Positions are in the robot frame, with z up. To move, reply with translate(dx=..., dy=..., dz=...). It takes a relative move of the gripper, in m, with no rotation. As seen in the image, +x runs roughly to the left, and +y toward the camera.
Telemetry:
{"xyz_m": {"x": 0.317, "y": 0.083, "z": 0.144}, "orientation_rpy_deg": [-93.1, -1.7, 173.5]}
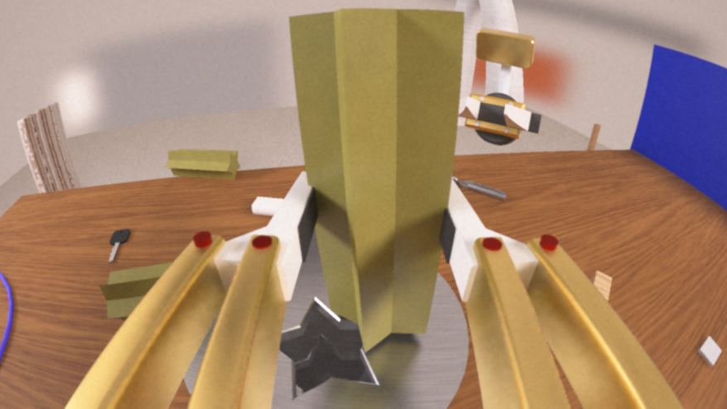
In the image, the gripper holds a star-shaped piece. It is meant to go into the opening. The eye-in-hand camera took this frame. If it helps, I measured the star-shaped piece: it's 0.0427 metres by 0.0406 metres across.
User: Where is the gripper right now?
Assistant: {"x": 0.317, "y": 0.083, "z": 0.144}

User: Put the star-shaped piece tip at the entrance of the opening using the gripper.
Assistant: translate(dx=0.025, dy=0.014, dz=-0.004)
